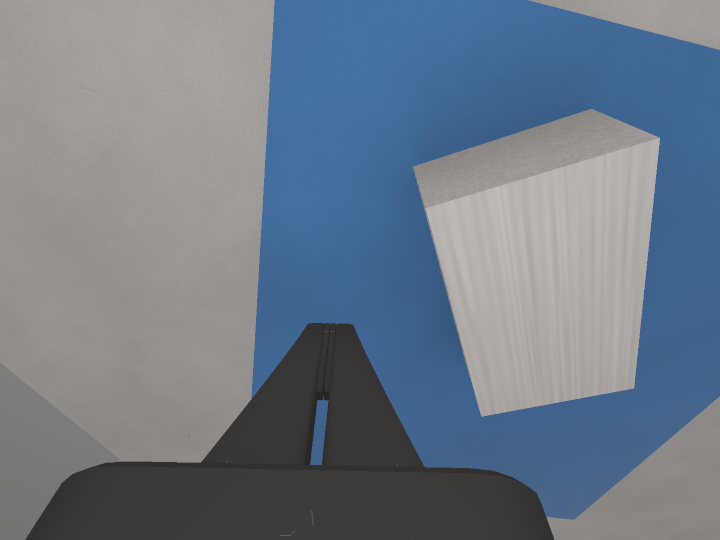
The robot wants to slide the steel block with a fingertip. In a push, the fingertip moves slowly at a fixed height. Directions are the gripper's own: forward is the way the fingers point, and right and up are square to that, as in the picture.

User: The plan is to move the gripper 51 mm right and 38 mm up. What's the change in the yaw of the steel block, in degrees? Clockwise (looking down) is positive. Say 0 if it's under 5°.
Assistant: 30
